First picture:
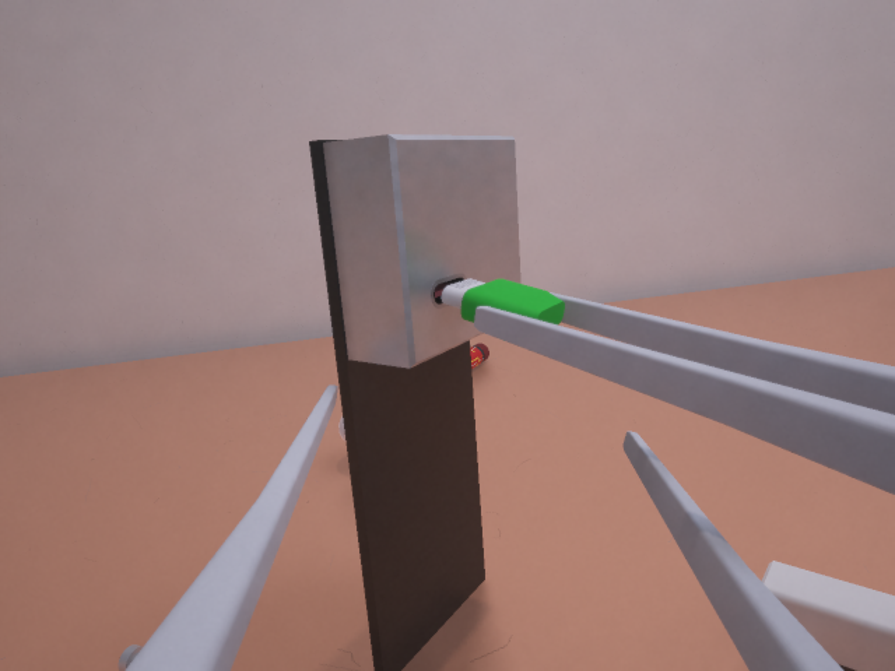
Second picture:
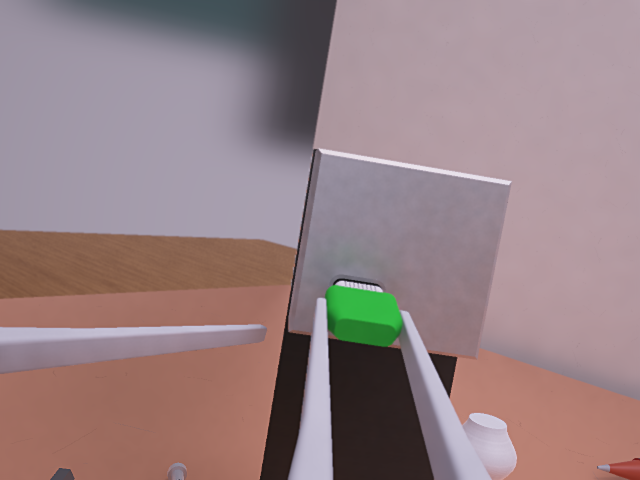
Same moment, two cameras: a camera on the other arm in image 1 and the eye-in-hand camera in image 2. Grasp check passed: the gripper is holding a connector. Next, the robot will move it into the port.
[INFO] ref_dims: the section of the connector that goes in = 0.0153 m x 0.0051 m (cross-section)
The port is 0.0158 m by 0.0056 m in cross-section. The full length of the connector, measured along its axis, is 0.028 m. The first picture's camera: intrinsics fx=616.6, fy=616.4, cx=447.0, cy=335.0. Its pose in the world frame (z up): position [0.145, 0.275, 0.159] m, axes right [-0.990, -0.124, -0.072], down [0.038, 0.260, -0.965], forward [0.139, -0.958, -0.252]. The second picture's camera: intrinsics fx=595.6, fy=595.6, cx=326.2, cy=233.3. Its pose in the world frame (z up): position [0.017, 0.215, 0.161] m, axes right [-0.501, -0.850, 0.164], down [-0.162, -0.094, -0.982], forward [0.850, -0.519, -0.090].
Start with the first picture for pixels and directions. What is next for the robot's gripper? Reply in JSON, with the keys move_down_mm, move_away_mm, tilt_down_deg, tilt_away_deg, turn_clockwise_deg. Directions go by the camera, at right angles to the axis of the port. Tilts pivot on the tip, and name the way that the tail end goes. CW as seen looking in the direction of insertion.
{"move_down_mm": 0.0, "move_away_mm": -0.1, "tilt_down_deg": -11, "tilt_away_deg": -2, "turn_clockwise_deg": 0}
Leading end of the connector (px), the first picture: (457, 290)
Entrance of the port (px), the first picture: (450, 290)
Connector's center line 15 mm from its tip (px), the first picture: (504, 304)
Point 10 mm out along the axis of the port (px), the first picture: (481, 292)
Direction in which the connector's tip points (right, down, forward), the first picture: [-0.81, -0.28, 0.51]
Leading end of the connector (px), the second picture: (358, 291)
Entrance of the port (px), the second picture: (357, 289)
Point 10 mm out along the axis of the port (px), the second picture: (361, 296)
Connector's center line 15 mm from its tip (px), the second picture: (361, 311)
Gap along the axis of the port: 2.2 mm
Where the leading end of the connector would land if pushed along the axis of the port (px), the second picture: (357, 289)
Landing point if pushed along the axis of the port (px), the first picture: (450, 290)
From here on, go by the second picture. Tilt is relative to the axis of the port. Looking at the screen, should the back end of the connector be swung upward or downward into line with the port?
upward
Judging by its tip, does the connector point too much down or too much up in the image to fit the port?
up
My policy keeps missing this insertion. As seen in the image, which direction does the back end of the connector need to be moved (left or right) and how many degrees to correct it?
Right, 3 degrees
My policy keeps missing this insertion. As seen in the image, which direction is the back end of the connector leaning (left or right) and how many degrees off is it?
Left, 3 degrees
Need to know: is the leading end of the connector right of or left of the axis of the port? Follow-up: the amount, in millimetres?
0.1 mm right
